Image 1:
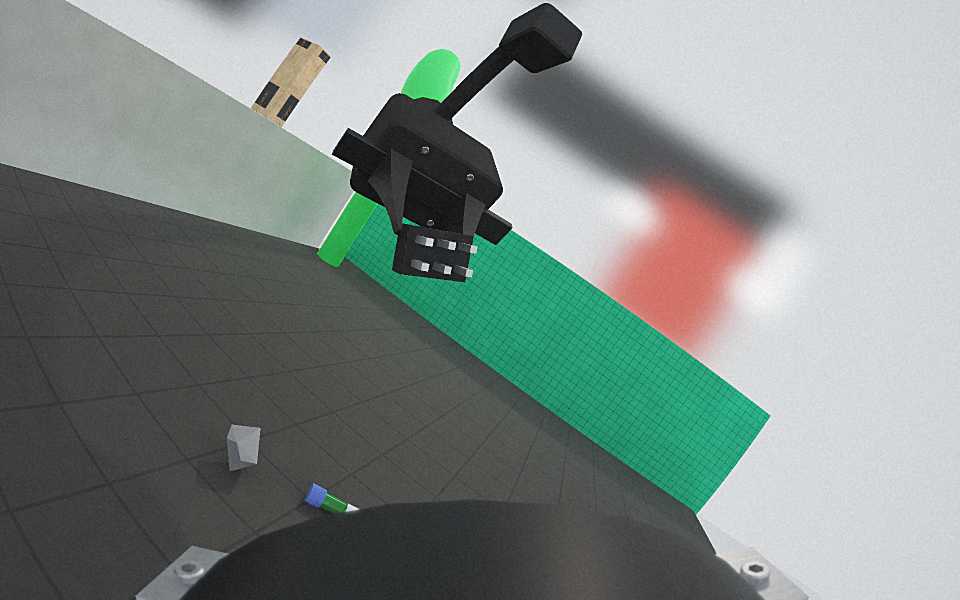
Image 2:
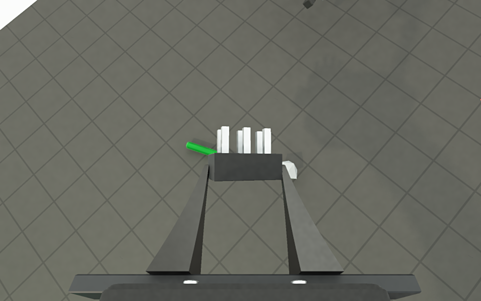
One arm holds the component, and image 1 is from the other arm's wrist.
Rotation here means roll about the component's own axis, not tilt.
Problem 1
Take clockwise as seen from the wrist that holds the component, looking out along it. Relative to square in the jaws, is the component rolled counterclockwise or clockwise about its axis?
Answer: clockwise
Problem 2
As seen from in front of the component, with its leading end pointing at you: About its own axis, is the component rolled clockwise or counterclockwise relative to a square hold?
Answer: counterclockwise
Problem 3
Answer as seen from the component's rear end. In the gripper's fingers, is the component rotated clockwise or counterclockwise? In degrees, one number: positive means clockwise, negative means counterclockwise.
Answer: 17
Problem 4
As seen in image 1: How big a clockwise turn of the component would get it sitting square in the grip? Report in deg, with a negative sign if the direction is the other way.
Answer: 17
